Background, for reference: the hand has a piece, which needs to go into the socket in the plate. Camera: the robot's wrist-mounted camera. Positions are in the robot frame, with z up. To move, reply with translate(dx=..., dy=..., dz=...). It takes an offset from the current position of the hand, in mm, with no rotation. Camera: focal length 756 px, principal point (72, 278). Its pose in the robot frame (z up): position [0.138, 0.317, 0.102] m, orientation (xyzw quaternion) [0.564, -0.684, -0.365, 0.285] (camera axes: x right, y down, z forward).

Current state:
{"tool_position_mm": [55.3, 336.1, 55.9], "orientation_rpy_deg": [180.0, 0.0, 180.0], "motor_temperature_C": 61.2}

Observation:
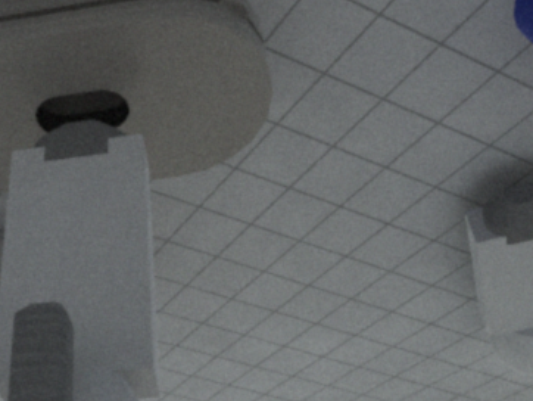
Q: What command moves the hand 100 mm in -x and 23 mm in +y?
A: translate(dx=-100.0, dy=23.0, dz=0.0)
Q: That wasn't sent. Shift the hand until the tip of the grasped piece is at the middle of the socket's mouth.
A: translate(dx=0.0, dy=0.0, dz=-3.9)
